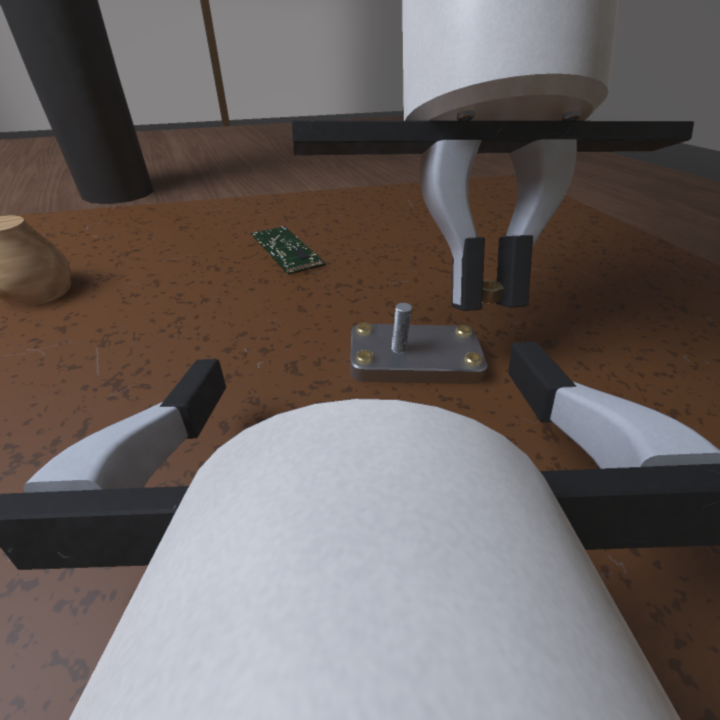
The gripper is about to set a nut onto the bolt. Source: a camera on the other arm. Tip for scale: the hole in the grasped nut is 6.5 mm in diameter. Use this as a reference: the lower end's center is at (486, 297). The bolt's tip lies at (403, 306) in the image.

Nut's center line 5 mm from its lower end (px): (488, 285)
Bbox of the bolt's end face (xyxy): [396, 302, 411, 311]
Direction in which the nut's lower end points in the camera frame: [0.00, 0.80, 0.60]
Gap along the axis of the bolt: 0.0006 m
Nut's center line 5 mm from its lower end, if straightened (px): (489, 286)
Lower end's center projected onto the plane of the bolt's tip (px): (485, 298)
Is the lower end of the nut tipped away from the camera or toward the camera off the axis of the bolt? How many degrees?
Toward, 4 deg
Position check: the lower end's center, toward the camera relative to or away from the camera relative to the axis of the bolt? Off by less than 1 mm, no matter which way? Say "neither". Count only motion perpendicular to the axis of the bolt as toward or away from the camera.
Away
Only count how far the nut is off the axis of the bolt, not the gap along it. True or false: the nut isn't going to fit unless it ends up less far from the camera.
True
